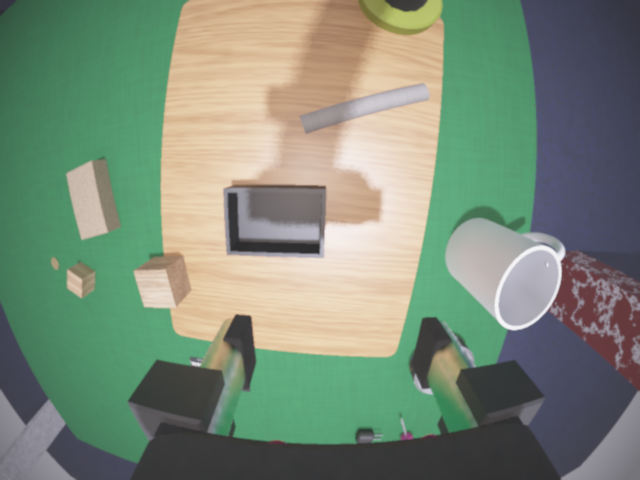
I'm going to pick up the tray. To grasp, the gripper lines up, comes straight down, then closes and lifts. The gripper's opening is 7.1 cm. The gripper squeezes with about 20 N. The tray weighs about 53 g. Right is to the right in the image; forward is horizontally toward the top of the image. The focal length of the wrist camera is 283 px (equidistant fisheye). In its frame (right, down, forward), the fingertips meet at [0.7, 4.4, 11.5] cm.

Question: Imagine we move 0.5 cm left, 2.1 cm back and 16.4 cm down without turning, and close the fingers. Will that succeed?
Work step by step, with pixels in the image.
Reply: Open fingertips: [285, 258] and [357, 260]
Their height above the table: 2.2 cm
Way in: a finger hits the tray at [283, 257].
Answer: No

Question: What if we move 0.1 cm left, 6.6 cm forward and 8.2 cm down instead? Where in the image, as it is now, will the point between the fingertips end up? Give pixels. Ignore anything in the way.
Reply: [329, 173]

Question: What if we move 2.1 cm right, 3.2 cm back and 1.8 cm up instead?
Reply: [382, 418]

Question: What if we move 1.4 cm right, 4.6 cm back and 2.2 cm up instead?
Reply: [366, 442]

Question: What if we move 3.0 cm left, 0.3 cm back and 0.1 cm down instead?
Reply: [267, 346]
